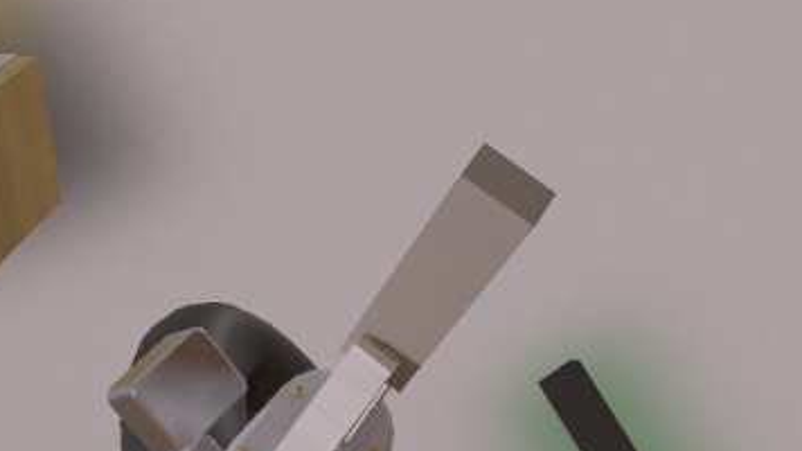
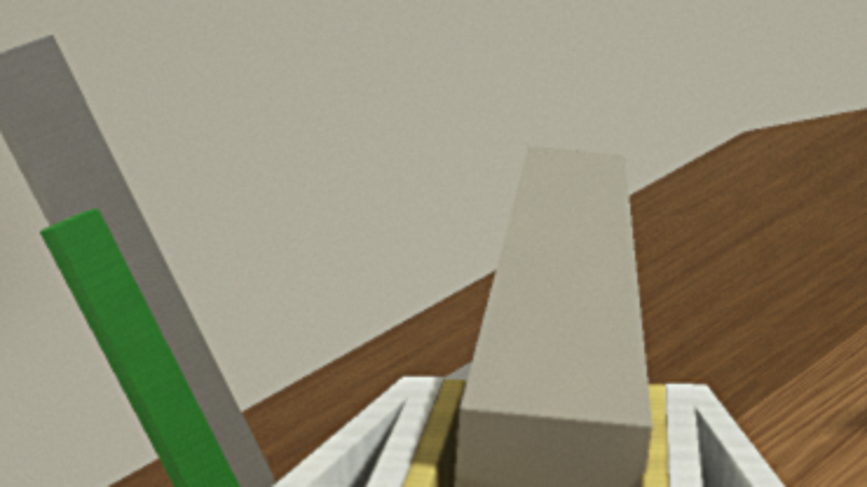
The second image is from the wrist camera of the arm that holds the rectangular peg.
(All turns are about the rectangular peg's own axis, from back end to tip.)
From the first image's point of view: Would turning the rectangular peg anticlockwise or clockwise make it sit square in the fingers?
Clockwise
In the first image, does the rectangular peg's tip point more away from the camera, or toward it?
Toward
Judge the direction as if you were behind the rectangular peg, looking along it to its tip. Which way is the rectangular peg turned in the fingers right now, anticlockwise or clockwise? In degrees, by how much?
Clockwise, 5 deg
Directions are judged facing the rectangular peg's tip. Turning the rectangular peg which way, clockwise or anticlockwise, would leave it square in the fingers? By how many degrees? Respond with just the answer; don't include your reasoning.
Clockwise, 5 deg
